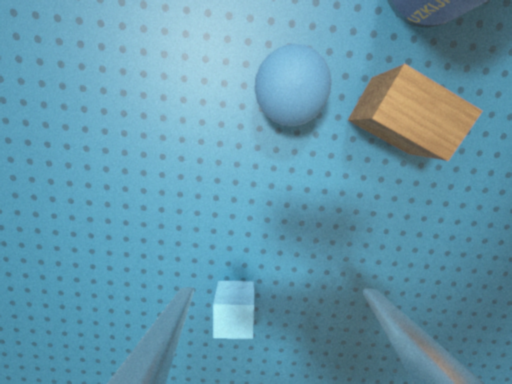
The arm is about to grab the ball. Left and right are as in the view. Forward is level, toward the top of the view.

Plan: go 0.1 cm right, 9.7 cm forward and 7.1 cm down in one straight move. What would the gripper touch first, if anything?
Nothing
